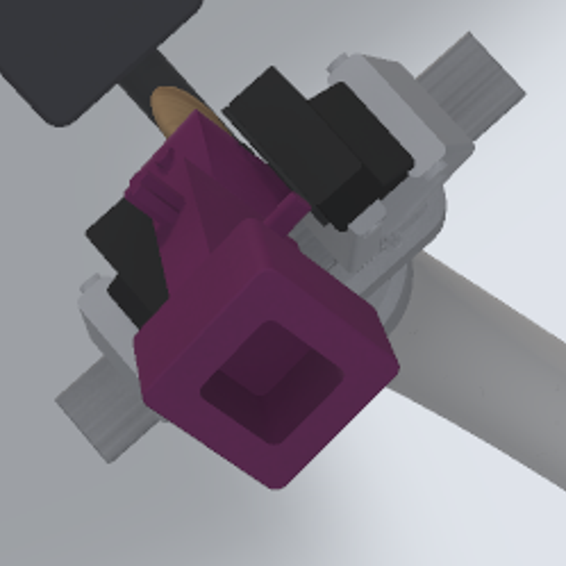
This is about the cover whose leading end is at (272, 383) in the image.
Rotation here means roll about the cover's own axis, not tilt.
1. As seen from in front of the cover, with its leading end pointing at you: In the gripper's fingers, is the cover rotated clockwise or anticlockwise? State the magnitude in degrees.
Anticlockwise, 10°
